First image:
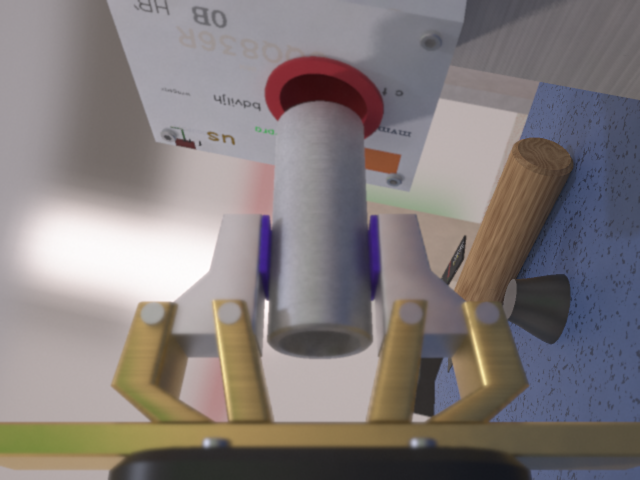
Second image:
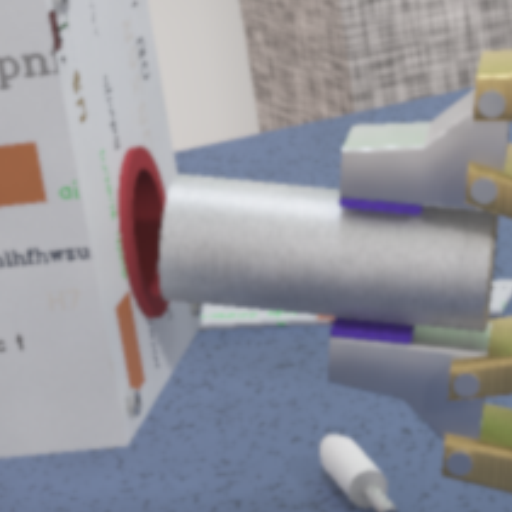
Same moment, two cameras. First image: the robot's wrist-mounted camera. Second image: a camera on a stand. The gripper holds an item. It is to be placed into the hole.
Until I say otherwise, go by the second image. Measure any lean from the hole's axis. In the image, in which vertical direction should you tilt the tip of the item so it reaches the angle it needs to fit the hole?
Down
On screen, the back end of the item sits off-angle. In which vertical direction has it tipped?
Down
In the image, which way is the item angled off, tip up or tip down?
Tip up
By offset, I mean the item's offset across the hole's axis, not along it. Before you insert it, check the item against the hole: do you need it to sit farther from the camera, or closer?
Farther
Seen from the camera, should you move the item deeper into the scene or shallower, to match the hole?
Deeper
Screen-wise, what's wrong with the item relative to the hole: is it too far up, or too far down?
It's too far down on the screen.
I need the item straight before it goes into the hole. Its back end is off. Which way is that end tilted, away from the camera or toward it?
Away from the camera.
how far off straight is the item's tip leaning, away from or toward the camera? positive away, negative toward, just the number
-3.7°
